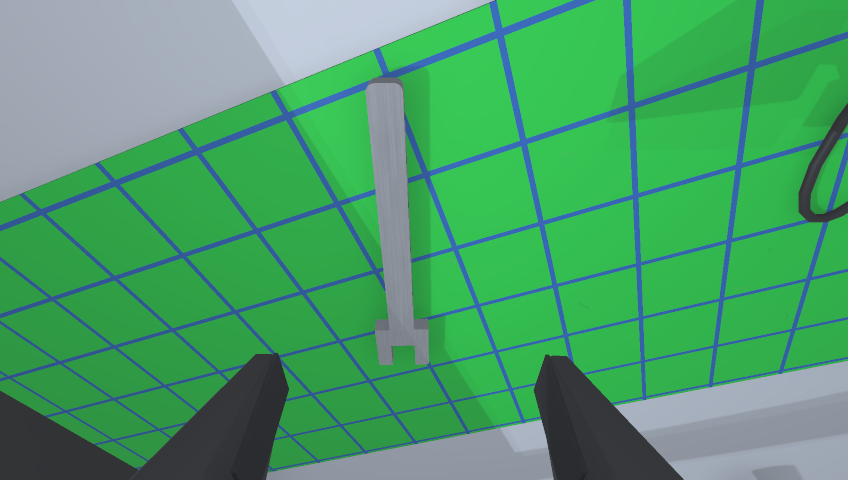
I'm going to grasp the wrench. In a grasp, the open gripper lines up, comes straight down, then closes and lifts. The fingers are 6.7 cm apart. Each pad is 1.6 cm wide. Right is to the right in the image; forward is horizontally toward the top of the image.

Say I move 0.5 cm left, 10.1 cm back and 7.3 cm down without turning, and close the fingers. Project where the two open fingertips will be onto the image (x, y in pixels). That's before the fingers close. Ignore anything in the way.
[348, 369] and [467, 369]

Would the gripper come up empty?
Yes.
